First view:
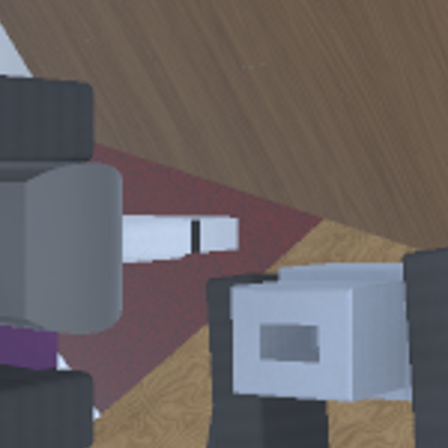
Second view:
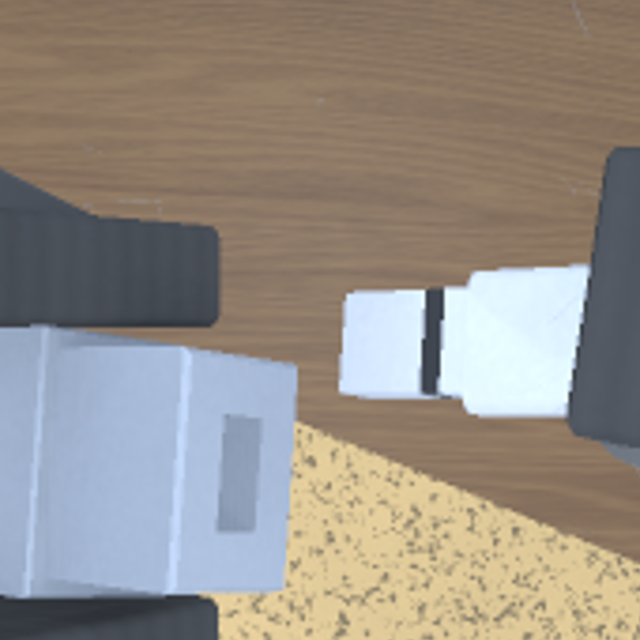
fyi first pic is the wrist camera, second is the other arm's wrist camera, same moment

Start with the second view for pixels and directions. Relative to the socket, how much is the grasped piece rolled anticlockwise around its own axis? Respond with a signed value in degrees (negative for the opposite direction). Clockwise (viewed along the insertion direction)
-2
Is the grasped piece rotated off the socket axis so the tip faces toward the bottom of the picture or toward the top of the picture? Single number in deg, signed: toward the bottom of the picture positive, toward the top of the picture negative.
1
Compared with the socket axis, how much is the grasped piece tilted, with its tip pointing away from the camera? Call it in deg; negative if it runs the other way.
1
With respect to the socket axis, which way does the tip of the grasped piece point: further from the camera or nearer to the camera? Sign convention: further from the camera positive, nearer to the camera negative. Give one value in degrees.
1
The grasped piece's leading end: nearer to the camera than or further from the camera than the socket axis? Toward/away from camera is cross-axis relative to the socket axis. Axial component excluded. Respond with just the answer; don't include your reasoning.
Further
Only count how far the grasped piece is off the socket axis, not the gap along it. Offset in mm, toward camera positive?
-12.8 mm
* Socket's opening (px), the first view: (288, 342)
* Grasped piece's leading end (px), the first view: (213, 232)
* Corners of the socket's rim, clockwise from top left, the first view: (259, 323), (318, 325), (318, 363), (259, 359)
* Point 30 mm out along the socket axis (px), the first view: (104, 373)
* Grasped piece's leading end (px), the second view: (355, 346)
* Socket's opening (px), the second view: (239, 474)
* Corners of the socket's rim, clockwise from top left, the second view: (224, 414), (262, 418), (254, 533), (216, 532)
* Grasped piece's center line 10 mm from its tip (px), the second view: (471, 343)
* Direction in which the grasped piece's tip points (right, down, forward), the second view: [-0.72, 0.02, 0.69]
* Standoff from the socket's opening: 0.2 mm
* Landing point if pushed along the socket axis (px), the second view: (353, 346)
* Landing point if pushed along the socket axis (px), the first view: (214, 232)
